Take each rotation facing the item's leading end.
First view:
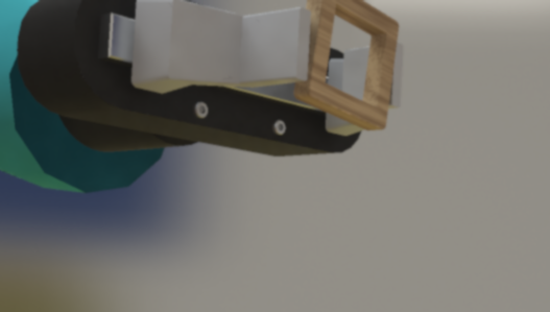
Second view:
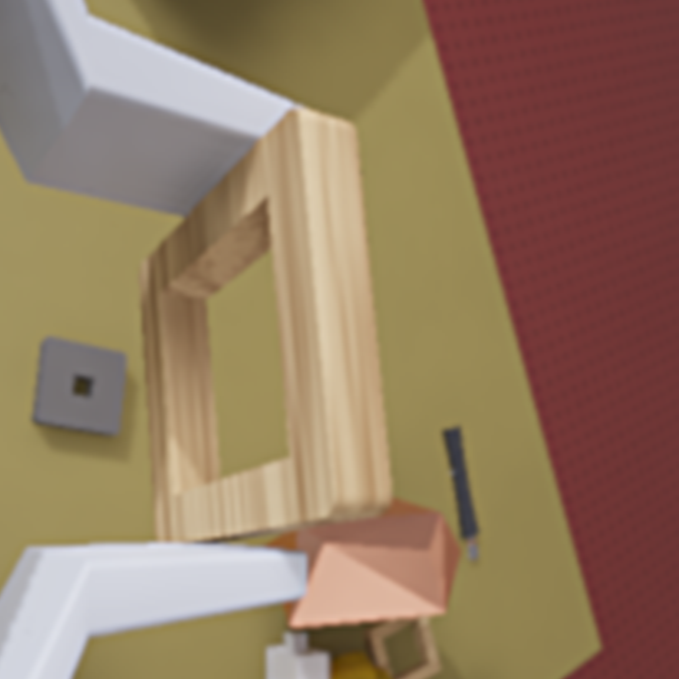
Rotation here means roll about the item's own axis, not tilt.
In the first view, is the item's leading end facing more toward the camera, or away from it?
Toward
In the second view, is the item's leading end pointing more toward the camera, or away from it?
Away
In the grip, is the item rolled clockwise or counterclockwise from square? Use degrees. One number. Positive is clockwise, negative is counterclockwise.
+7
